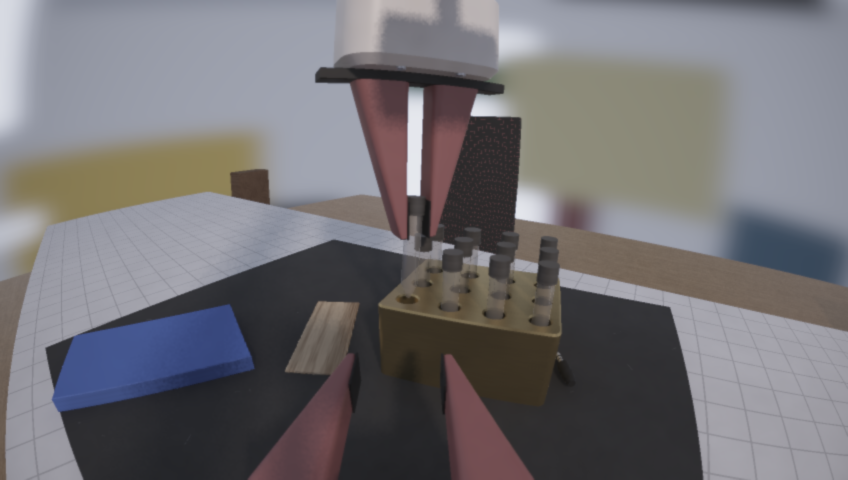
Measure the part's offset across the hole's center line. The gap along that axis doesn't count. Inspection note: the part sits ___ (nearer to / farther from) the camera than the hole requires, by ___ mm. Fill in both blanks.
Nearer to, 2.3 mm
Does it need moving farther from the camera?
Yes.
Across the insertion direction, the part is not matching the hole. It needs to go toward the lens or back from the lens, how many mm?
Back from the lens, 2.3 mm.
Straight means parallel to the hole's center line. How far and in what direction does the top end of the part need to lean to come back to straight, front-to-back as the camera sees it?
3° toward the camera
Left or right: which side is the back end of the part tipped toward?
Right
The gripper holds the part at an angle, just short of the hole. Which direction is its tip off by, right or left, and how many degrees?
Left, 3 degrees
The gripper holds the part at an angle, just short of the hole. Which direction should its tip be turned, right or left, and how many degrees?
Right, 3 degrees
